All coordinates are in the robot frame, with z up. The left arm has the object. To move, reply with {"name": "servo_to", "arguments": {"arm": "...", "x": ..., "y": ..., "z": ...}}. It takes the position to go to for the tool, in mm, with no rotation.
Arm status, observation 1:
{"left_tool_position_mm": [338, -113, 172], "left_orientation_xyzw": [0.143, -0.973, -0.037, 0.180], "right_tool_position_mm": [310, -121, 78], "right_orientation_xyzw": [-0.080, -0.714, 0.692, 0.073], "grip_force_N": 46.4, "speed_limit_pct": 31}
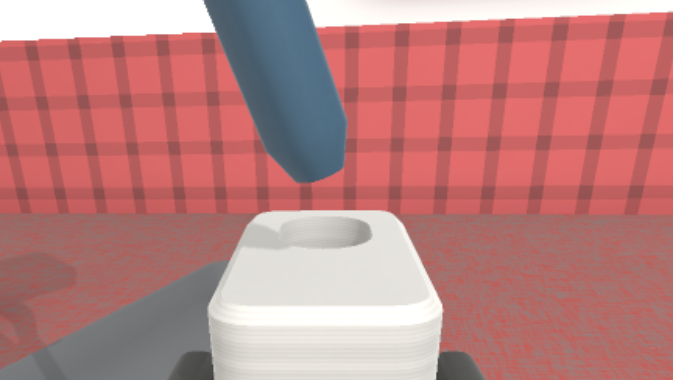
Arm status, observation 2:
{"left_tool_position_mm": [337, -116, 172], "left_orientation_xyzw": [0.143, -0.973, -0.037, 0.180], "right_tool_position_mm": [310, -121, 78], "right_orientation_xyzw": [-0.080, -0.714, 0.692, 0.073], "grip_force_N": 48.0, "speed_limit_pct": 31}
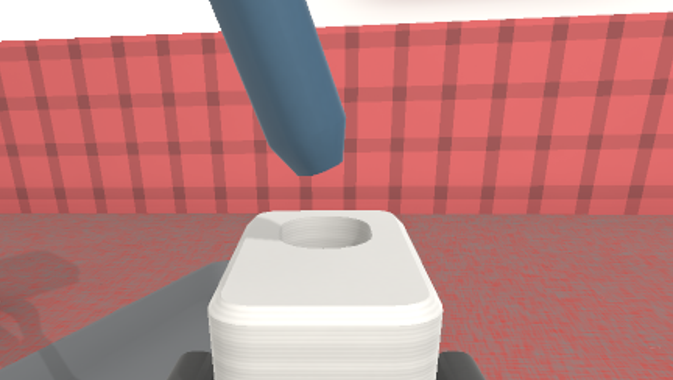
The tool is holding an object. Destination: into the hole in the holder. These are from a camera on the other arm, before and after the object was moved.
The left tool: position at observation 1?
[338, -113, 172]
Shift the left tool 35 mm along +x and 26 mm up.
{"name": "servo_to", "arguments": {"arm": "left", "x": 372, "y": -116, "z": 198}}
